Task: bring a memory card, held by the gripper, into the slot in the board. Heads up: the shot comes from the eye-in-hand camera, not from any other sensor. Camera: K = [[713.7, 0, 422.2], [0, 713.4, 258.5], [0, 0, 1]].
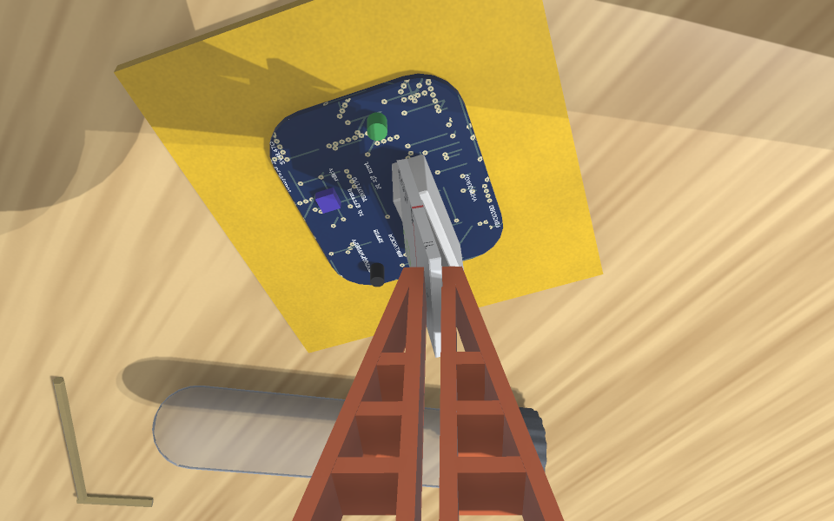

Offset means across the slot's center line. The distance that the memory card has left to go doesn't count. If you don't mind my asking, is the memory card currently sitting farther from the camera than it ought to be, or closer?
closer
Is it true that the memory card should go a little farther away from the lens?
Yes
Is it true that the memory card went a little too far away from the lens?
No
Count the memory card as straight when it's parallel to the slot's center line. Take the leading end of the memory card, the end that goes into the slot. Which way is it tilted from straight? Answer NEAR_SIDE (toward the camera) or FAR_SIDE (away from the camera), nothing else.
FAR_SIDE
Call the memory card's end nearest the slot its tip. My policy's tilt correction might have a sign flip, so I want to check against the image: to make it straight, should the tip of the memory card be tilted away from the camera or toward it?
The tip should be tilted toward the camera.
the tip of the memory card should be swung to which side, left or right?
right
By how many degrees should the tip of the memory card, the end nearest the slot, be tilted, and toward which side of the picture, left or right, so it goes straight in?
8° to the right
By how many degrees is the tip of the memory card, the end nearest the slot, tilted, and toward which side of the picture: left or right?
8° to the left
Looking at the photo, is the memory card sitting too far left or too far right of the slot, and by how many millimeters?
Too far left, 4.8 mm
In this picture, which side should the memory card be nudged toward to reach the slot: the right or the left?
It should be nudged toward the right.
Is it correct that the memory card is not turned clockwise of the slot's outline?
No
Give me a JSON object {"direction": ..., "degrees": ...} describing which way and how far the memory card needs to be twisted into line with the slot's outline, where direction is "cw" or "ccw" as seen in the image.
{"direction": "ccw", "degrees": 15}
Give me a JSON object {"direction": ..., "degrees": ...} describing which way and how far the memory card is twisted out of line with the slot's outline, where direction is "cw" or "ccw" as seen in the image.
{"direction": "cw", "degrees": 15}
